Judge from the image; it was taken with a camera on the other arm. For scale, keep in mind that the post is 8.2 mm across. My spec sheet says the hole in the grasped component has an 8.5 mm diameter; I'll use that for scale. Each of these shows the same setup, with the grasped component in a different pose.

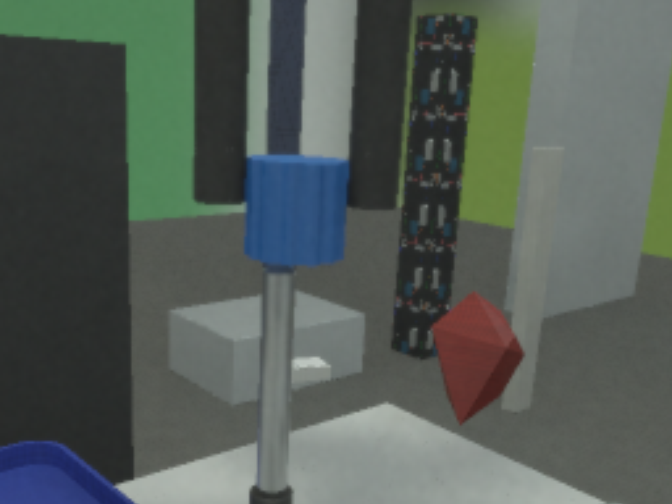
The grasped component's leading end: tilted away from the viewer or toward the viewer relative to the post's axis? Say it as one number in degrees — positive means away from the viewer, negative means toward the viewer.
0.0
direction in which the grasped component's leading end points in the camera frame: [-0.04, 0.96, 0.27]
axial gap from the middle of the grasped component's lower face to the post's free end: 2.2 mm

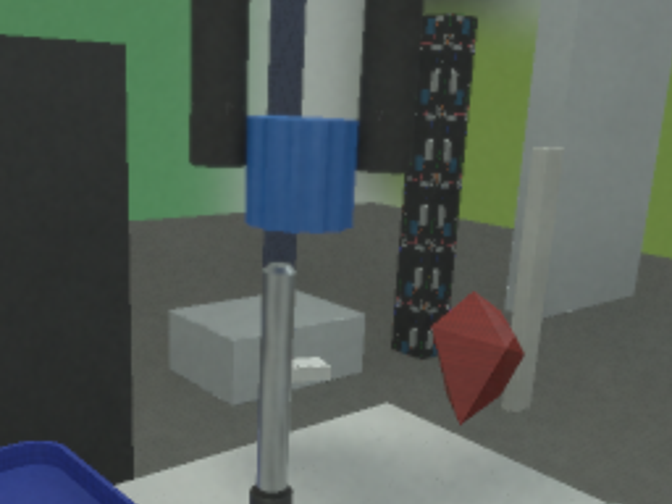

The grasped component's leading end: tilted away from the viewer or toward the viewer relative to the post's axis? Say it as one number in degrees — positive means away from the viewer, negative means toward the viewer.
0.0
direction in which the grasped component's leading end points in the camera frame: [-0.04, 0.96, 0.27]
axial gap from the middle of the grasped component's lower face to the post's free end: 12.0 mm

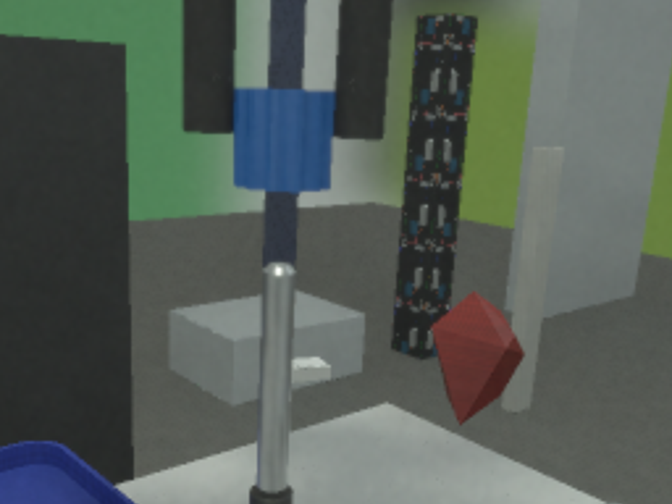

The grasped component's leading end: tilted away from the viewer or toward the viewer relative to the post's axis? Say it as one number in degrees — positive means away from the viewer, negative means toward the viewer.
0.0
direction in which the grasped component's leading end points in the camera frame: [-0.04, 0.96, 0.27]
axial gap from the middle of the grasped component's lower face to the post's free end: 18.0 mm

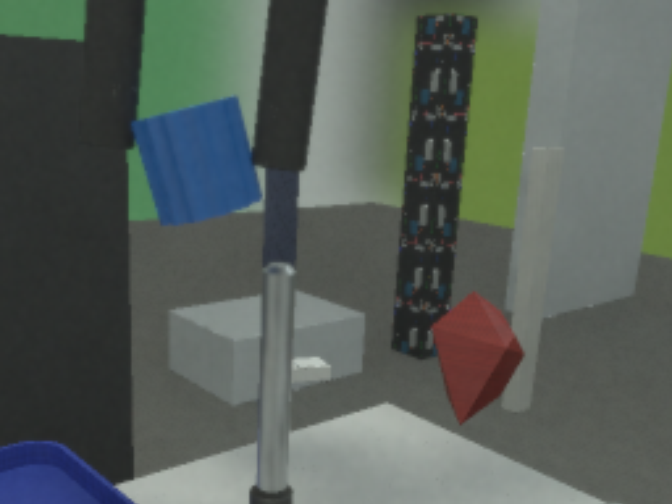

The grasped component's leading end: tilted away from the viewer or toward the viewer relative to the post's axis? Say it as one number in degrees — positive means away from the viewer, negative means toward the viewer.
0.2
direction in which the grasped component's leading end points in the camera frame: [0.23, 0.93, 0.28]
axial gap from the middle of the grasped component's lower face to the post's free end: 13.8 mm

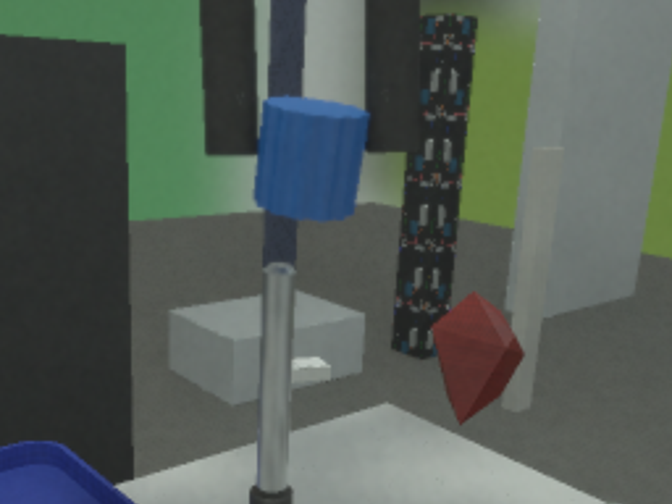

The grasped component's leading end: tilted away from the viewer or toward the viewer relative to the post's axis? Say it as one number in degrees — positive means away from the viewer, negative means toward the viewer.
7.8
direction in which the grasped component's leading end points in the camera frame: [-0.12, 0.91, 0.40]
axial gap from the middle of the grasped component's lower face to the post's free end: 14.7 mm

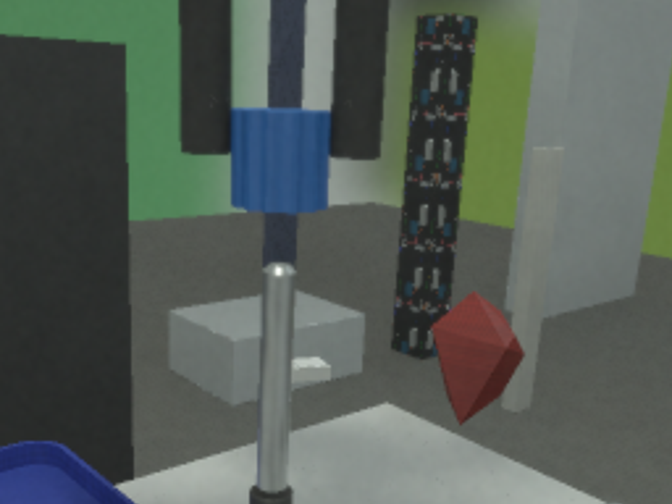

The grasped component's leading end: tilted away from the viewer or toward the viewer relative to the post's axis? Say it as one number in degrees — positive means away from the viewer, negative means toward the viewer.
0.4
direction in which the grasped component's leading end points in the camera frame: [-0.03, 0.96, 0.28]
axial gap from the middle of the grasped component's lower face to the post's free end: 13.2 mm
